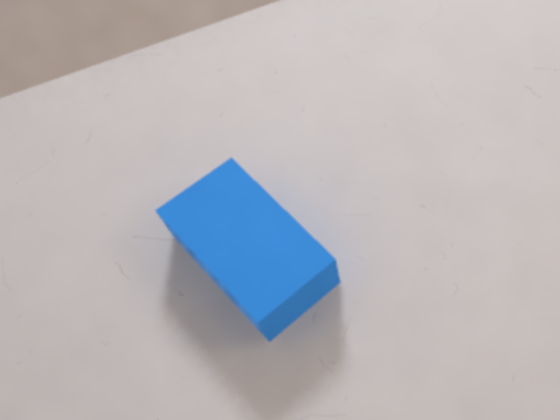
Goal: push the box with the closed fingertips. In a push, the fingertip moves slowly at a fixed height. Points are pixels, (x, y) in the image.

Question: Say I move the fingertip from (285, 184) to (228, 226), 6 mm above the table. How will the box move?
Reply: It slides, and turns counterclockwise by about 35° (seen from above).
